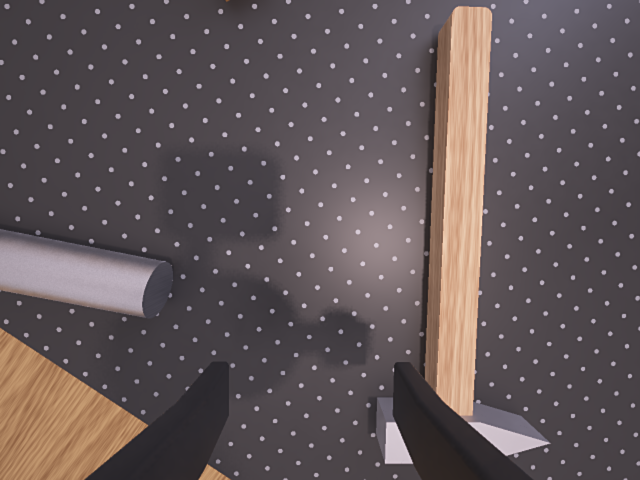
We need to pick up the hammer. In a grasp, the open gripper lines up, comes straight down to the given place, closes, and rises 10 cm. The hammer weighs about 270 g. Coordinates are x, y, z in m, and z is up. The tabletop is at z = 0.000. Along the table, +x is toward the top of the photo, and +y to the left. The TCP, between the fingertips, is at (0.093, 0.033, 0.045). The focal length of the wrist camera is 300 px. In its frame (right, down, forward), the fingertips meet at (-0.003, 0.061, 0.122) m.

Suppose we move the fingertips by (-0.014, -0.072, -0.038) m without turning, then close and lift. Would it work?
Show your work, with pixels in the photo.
Open fingertips: (384, 374) and (506, 374)
Their height above the table: 0.007 m
Way in: clear.
The fingers overlap it by 0.009 m from their tips.
Width at the pads: 0.018 m
Once gripped, the pads press on it head-on.
Weight: about 270 g
Center of mass: (444, 400), 0.013 m horizontally from the middle of where it's gripped
The pads can hold that.
Answer: Yes

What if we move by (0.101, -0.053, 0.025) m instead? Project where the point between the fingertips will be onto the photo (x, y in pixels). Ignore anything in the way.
(481, 116)

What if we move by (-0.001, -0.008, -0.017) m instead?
(327, 370)
